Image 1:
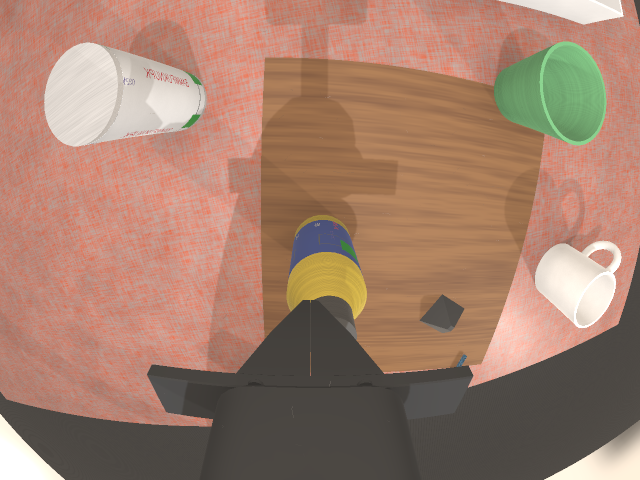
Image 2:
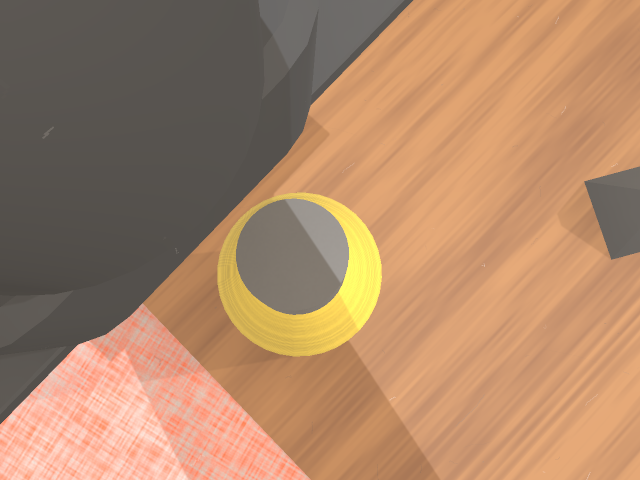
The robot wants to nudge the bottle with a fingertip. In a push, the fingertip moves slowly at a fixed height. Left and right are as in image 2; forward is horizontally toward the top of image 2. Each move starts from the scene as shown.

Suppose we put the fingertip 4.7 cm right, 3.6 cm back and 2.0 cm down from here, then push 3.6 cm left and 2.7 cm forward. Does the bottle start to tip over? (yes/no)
yes

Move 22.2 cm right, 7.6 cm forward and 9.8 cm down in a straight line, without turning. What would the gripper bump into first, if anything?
The bottle
